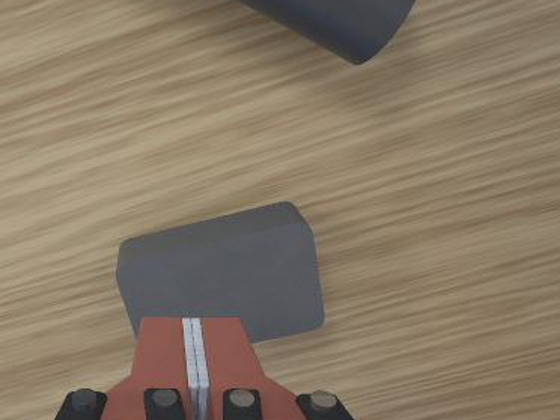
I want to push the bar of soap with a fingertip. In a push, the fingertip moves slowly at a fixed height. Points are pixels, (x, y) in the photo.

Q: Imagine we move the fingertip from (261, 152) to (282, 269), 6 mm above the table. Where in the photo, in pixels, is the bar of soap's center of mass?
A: (218, 284)

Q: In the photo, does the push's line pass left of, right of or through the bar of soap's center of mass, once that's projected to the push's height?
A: Right of it

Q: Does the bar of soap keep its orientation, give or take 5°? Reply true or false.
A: false
